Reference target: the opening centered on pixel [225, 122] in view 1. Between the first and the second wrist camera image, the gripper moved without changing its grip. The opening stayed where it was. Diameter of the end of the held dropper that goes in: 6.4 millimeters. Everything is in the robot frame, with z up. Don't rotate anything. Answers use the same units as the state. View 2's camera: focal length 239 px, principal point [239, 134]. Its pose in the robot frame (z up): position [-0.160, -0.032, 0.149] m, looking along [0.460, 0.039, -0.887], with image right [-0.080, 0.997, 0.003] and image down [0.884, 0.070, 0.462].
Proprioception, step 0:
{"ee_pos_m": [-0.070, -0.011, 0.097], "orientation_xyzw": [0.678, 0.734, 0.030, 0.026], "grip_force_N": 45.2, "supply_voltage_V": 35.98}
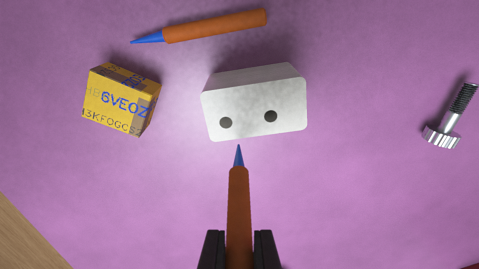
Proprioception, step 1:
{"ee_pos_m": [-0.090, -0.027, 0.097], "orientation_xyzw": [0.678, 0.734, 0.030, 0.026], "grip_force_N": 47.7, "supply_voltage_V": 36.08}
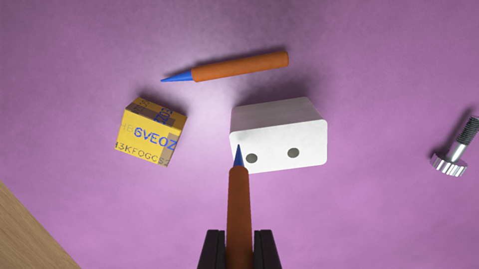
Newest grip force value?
47.7 N
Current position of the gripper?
[-0.090, -0.027, 0.097]
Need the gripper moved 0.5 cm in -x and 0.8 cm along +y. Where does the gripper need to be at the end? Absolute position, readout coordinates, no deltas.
[-0.095, -0.019, 0.097]
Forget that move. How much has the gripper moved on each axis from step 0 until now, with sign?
[-0.020, -0.016, 0.000]
